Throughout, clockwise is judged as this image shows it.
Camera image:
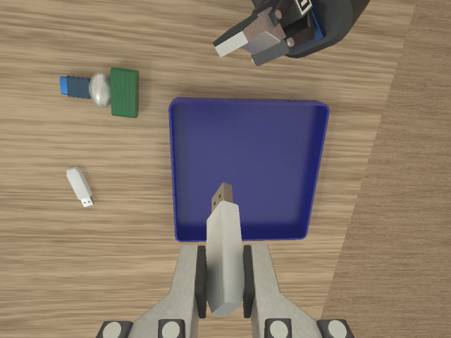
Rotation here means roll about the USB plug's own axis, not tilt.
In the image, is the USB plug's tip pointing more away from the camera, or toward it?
Away
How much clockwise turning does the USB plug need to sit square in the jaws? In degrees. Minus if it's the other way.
-26.4
